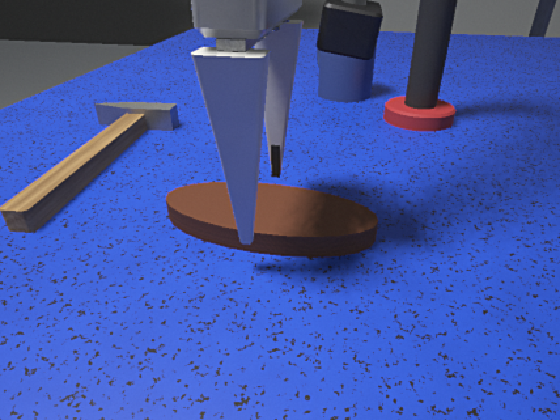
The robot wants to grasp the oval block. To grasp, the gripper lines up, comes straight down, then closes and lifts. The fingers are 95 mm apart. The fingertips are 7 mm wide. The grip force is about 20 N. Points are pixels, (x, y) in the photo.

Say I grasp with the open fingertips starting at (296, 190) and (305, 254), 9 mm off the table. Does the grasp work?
Yes
